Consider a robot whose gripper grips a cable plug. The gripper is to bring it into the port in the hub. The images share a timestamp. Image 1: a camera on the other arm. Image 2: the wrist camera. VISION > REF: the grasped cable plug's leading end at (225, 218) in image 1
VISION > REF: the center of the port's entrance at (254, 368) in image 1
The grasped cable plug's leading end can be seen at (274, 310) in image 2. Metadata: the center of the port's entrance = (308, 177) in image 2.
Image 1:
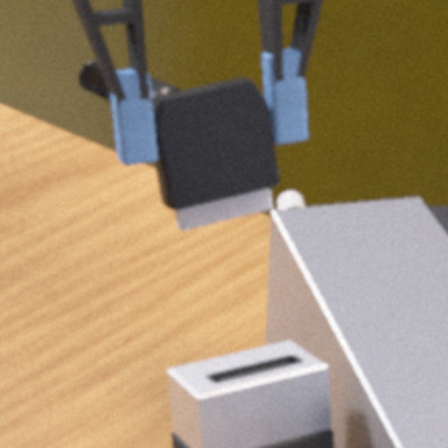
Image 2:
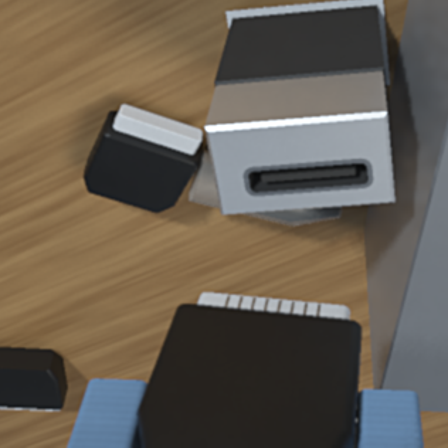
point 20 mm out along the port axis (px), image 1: (249, 299)
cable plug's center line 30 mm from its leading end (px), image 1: (205, 102)
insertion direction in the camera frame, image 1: [0.08, 0.92, 0.38]
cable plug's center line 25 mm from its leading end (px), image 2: (247, 431)
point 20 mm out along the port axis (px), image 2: (304, 237)
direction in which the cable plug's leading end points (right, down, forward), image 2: [0.12, -0.36, 0.92]
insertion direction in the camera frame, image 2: [0.03, -0.40, 0.91]
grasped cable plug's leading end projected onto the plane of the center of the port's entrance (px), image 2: (287, 168)
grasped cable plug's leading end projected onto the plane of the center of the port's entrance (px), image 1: (237, 368)
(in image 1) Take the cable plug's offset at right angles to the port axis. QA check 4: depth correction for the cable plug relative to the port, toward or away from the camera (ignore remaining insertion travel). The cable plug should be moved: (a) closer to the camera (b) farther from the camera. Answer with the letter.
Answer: a
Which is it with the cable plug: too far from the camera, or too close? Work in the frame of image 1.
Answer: Too far from the camera, 1.0 mm.
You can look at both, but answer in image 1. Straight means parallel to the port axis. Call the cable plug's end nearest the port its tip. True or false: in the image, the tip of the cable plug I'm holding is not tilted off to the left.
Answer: True
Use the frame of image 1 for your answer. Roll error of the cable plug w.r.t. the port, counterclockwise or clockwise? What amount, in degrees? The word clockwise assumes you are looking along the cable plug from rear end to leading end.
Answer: clockwise, 7°
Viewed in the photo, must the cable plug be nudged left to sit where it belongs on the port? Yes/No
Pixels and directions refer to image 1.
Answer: No
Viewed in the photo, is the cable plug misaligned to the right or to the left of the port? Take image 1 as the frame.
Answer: Left
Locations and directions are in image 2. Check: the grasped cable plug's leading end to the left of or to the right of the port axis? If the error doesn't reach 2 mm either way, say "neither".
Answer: left
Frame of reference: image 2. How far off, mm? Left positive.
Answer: 4.4 mm
